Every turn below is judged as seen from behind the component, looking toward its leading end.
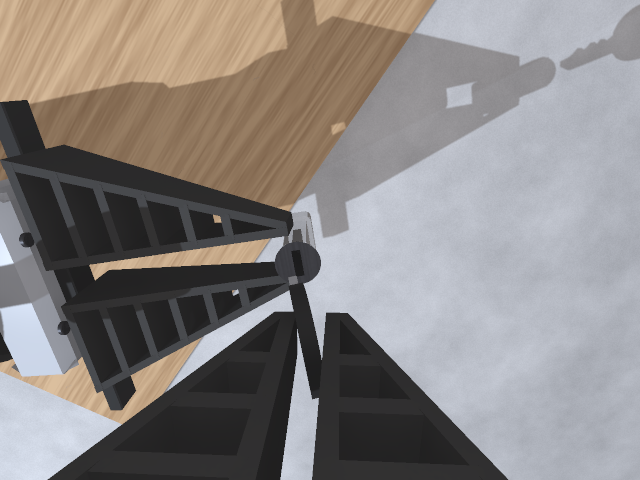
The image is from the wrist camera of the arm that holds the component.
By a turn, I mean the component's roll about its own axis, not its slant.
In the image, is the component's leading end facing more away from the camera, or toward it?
Away

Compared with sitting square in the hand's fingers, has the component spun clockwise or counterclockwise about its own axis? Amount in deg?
9° counterclockwise
